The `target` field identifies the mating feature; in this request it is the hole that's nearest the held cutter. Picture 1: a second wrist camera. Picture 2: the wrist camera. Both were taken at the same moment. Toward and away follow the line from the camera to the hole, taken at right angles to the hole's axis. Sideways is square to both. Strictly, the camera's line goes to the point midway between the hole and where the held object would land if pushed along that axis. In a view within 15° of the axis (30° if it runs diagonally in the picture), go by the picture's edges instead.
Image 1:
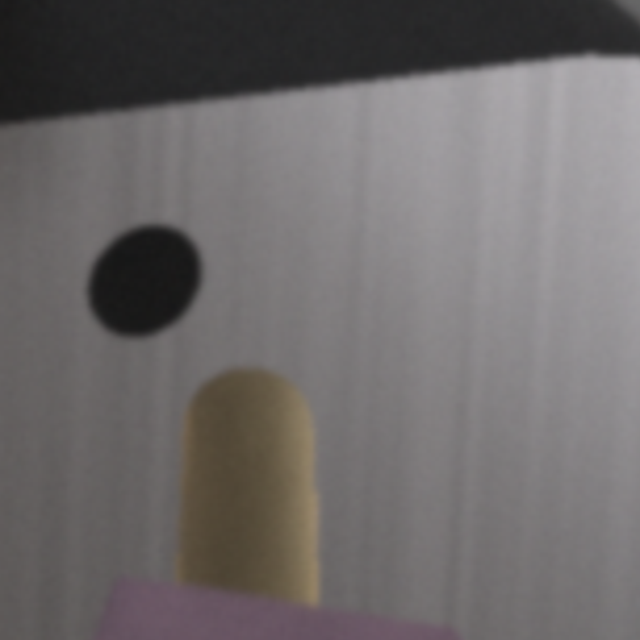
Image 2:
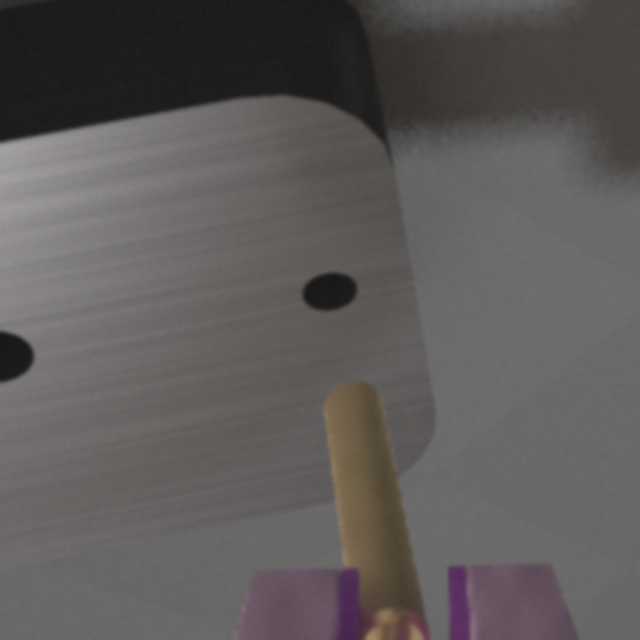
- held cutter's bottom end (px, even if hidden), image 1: [248, 421]
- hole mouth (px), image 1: [145, 281]
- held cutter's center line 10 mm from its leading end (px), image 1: [246, 565]
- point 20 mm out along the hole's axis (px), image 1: [334, 545]
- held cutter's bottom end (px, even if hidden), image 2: [353, 404]
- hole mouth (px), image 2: [329, 291]
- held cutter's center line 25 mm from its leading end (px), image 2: [387, 610]
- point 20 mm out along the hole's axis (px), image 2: [355, 488]
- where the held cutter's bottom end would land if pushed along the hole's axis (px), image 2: [337, 287]
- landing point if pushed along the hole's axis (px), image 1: [136, 266]

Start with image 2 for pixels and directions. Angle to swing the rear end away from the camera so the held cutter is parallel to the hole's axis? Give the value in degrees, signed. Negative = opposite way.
22

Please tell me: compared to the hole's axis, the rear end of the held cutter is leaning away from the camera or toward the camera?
toward
